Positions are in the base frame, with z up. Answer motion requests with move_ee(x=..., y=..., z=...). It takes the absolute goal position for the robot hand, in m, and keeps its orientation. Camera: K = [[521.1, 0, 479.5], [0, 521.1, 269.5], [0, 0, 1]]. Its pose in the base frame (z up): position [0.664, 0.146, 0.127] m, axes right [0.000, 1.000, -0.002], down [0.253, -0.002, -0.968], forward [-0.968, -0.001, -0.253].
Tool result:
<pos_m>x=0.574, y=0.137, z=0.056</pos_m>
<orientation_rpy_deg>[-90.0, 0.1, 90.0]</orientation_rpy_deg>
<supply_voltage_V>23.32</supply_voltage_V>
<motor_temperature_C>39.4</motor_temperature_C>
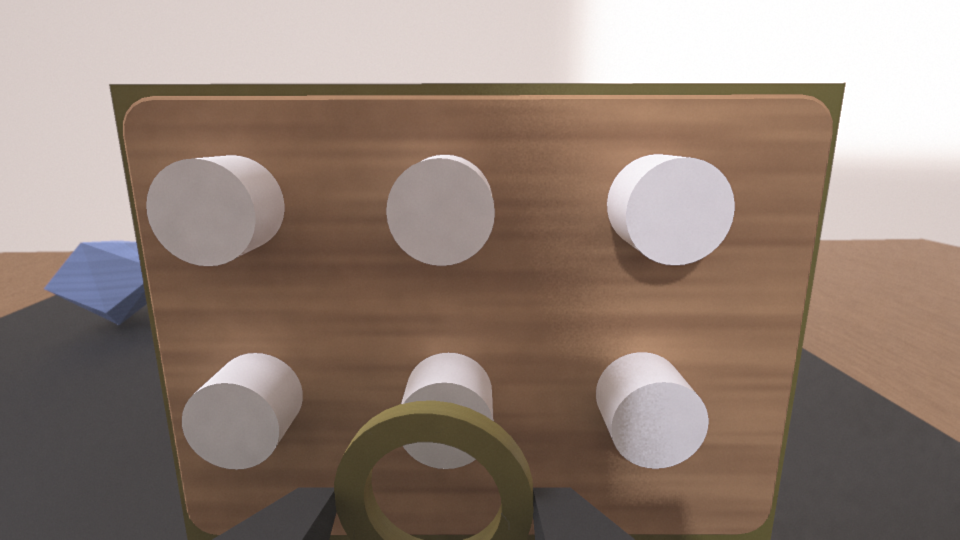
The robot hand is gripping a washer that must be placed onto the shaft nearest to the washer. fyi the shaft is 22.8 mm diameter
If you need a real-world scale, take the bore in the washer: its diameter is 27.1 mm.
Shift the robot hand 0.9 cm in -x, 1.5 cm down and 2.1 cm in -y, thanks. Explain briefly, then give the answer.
Now at x=0.574, y=0.137, z=0.056
Move by x=-0.009, y=-0.021, z=-0.015
x: 0.574 - 0.009 = 0.565
y: 0.137 - 0.021 = 0.116
z: 0.056 - 0.015 = 0.041
Answer: move_ee(x=0.565, y=0.116, z=0.041)

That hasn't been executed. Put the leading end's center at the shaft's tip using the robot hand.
move_ee(x=0.556, y=0.138, z=0.059)

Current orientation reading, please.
[-90.0, 0.1, 90.0]
